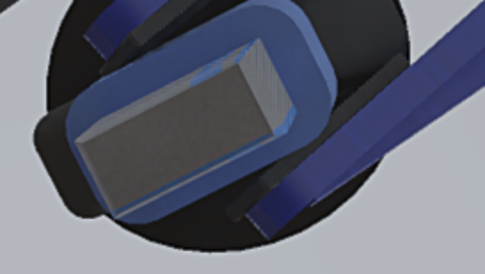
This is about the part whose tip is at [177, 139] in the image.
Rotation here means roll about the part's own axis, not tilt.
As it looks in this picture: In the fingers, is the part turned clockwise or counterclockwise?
Clockwise
